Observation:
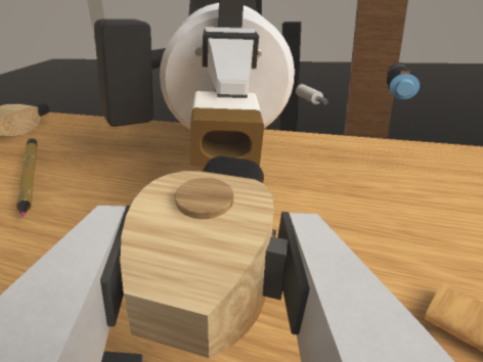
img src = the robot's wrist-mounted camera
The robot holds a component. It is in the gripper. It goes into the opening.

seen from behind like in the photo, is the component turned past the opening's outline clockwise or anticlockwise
anticlockwise
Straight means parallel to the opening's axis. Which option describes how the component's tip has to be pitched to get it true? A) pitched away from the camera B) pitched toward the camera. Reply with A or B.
B
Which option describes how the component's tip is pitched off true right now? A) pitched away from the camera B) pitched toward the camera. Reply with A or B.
A
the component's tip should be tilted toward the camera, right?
yes
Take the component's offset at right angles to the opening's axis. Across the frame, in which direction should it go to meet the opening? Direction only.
left
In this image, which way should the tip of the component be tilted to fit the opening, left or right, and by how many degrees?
Left, 16 degrees
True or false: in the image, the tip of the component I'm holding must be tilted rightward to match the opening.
False
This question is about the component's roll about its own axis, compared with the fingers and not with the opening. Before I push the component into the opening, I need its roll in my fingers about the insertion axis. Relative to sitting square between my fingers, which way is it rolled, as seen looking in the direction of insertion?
Counterclockwise
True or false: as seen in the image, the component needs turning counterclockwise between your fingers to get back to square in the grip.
False
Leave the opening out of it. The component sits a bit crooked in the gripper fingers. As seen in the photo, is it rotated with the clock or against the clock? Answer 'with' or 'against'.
against
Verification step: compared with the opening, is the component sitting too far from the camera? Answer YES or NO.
NO
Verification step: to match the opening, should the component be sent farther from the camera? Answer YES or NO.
YES
